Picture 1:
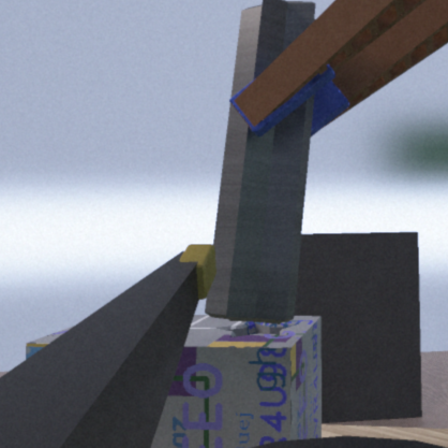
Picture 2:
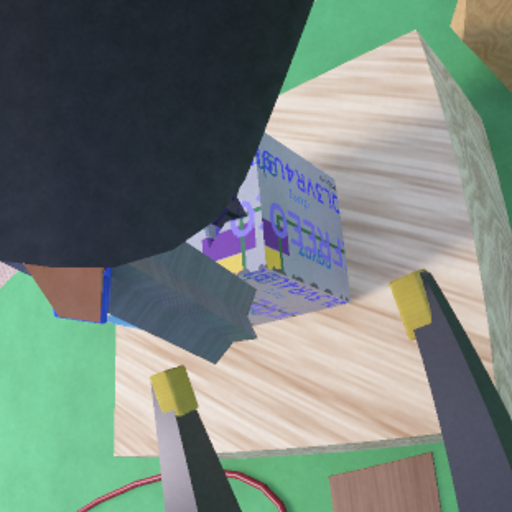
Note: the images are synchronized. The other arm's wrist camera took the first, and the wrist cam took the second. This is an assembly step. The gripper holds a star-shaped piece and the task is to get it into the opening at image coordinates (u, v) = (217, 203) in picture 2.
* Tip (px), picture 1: (251, 320)
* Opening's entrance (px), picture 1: (257, 328)
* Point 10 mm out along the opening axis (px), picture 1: (257, 301)
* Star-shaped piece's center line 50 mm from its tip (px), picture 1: (268, 157)
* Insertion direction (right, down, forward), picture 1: [0.01, 1.00, -0.09]
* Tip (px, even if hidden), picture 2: (229, 323)
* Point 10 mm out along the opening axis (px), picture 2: (200, 195)
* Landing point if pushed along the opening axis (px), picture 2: (252, 329)
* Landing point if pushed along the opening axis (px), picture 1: (250, 363)
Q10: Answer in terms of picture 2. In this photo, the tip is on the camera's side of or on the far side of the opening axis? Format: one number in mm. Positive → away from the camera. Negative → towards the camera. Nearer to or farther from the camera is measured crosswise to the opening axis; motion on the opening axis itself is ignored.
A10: -37.0
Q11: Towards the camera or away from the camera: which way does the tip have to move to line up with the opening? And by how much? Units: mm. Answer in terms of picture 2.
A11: Away, 37.0 mm
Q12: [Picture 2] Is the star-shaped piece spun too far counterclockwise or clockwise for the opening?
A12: Counterclockwise
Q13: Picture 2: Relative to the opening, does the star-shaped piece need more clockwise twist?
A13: Yes.
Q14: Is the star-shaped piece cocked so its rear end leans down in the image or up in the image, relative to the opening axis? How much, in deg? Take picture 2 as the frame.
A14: Up, 10°
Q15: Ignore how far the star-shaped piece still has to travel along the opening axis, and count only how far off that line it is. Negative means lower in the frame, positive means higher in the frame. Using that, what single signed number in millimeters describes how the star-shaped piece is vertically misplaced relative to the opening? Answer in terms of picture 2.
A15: -37.9 mm
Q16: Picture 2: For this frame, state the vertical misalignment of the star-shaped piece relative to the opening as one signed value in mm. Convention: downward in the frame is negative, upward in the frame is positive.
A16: -37.9 mm
